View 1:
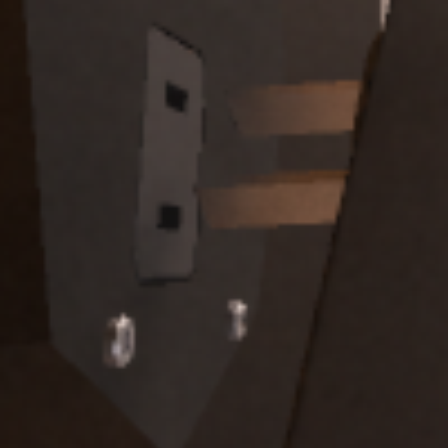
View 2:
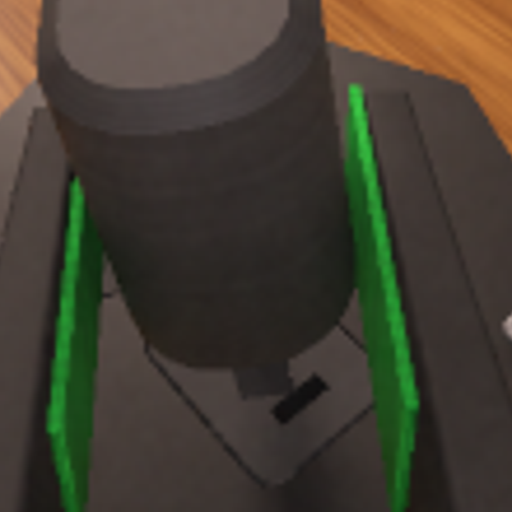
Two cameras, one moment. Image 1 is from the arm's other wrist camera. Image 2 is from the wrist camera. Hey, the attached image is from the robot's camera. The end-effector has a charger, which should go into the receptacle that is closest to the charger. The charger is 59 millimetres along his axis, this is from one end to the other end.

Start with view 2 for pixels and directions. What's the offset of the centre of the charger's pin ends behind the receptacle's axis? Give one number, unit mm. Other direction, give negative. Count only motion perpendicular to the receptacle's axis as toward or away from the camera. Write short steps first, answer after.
View 2: tip at (264, 341), receptacle at (265, 362)
View 1: tip at (216, 156), receptacle at (173, 156)
Let g be the gap along the axis, d the offset away from view 2's camera, and s the offset to the right in view 2
s ≈ 0.1 mm
In view 2 it looks 2.4 mm out along the axis: 0.54 g + 0.84 d = 2.4
In view 1 it looks 4.5 mm out along the axis: 0.95 g + 0.2 d + 0.23 s = 4.5
Solving: g = 4.8 mm, d = -0.2 mm
=> -0.2

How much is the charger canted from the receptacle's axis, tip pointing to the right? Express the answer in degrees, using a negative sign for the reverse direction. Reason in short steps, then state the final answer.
Tip at (264, 341)
50 mm back along its center line: (192, 55)
If it were straight, that would be at (236, 29)
The difference has a component of 46.2 px to the left
At about 10.94 px/mm, that's 46.2 / 10.94 = 4.2 mm
Its back end leans asin(4.2 / 50) = 5° that way, so its tip points to the right
=> +5

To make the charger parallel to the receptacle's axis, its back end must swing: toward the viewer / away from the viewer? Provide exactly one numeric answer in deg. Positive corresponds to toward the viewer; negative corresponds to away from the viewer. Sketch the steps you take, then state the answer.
Tip at (264, 341)
50 mm back along its center line: (192, 55)
If it were straight, that would be at (236, 29)
The difference has a component of 20.4 px toward the viewer
At about 7.34 px/mm, that's 20.4 / 7.34 = 2.8 mm
Its back end leans asin(2.8 / 50) = 3° that way, so its tip points away from the viewer
=> -3

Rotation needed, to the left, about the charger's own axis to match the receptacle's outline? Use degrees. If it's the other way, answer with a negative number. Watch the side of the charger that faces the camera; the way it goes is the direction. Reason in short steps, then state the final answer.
Across its tip, its midline runs from (238, 345) to (290, 338)
Matched to the receptacle, that would run from (244, 358) to (284, 324)
So it's rolled about 36° to the left
=> -36

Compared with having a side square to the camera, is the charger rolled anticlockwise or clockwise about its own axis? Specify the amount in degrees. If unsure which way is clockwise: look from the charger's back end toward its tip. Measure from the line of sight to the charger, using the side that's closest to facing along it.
Clockwise, 9°
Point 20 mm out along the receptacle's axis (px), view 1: (357, 148)
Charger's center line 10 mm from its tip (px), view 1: (306, 151)
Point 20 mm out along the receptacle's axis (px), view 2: (256, 260)
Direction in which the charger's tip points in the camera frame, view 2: [0.12, 0.74, 0.66]
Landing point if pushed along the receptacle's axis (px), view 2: (266, 363)
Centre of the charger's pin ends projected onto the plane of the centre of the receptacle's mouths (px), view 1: (173, 158)

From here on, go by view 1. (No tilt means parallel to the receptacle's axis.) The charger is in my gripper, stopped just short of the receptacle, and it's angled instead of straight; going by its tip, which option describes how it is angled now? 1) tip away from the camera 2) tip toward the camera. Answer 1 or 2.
1

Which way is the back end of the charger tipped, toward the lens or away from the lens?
Toward the lens

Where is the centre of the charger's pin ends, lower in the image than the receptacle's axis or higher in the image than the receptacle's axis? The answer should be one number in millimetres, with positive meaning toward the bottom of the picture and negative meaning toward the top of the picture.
+0.2
